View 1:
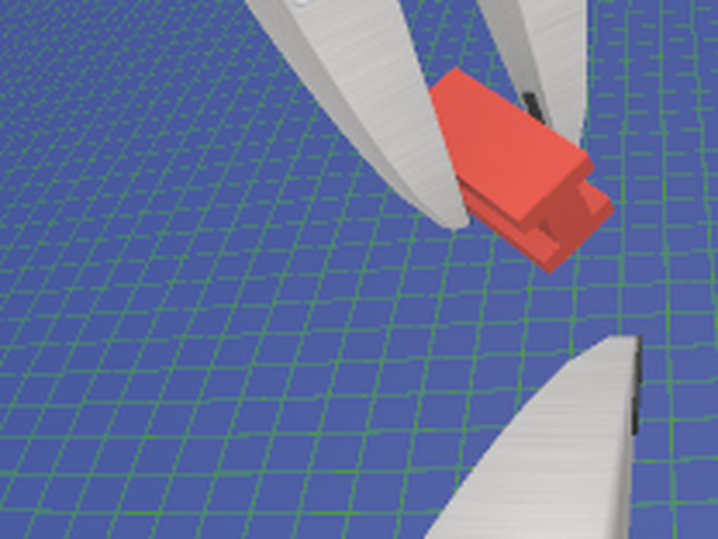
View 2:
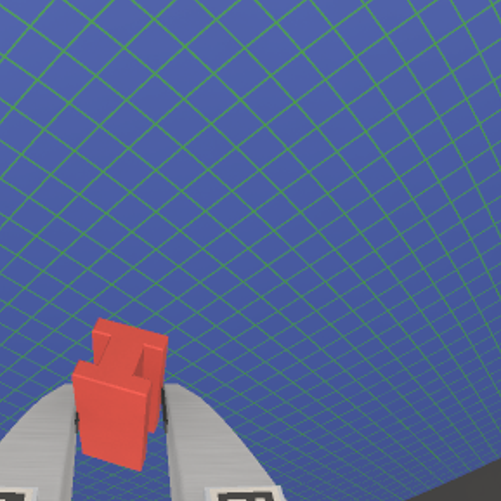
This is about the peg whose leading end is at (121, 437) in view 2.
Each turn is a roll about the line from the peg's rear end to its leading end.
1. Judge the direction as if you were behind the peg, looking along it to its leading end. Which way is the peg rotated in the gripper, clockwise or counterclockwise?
Clockwise
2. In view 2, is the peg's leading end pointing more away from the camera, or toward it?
Away
